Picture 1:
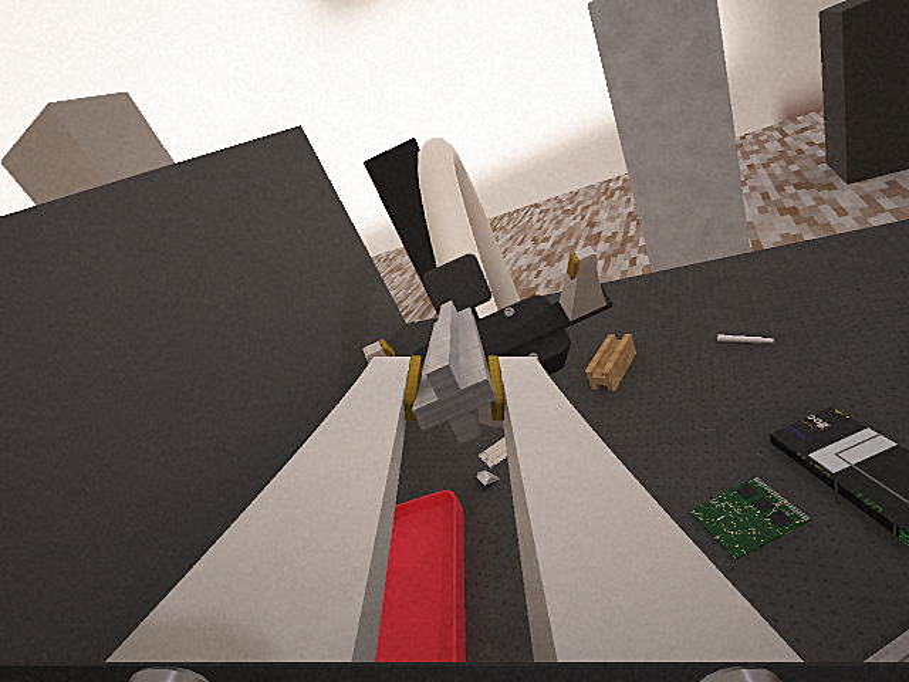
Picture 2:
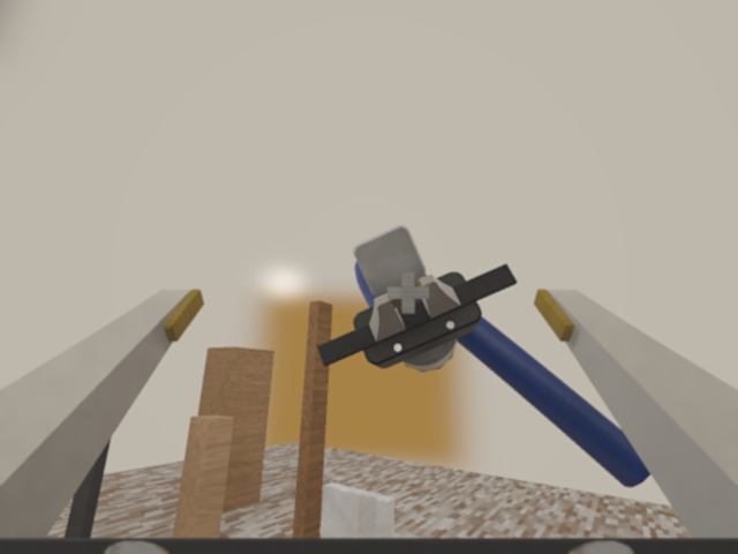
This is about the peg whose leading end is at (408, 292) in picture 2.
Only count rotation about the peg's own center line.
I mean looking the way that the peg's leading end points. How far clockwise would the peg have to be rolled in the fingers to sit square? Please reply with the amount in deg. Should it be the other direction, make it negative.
24.2
